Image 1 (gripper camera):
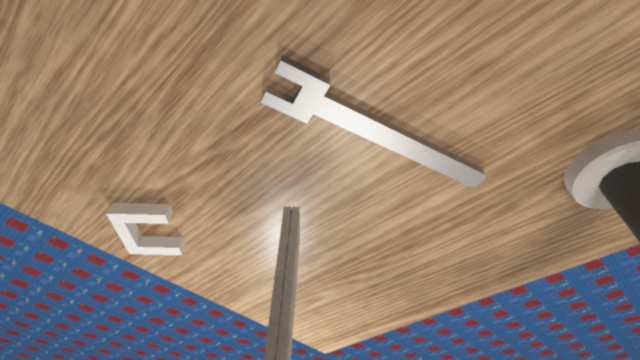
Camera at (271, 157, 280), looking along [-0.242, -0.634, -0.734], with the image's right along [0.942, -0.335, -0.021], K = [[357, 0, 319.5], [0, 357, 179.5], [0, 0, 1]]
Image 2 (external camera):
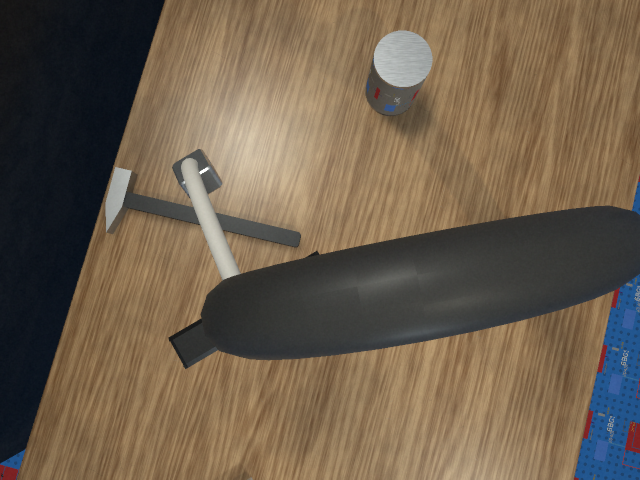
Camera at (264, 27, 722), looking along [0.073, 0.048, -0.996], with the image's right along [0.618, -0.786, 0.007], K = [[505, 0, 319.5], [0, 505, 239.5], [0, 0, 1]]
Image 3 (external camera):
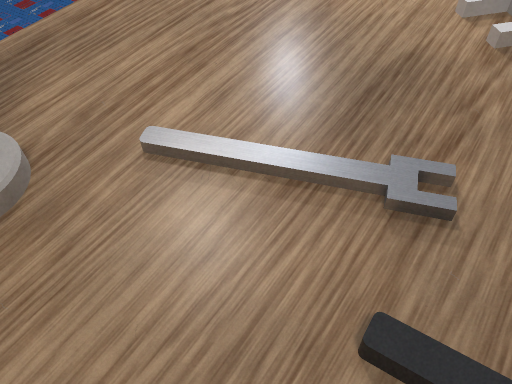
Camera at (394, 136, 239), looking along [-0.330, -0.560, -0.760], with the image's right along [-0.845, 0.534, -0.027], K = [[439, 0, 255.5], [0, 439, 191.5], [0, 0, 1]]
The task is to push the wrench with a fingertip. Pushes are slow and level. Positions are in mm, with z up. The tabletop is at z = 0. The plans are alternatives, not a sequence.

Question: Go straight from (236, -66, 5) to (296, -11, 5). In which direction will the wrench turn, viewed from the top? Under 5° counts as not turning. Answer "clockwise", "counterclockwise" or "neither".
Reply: counterclockwise

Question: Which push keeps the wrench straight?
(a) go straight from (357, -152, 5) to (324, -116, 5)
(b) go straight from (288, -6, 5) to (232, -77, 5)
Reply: (a)

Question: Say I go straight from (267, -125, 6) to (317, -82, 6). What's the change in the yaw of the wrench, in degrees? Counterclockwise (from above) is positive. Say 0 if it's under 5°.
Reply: 16

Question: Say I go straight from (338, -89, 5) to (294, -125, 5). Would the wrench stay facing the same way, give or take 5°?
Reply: No

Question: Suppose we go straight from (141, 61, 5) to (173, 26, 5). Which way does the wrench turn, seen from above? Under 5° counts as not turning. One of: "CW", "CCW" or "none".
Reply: none

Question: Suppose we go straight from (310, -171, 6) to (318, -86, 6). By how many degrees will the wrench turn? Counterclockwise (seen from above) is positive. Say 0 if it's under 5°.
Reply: 15

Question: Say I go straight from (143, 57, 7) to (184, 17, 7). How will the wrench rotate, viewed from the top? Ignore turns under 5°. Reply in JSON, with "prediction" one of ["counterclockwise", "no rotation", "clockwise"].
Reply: {"prediction": "no rotation"}
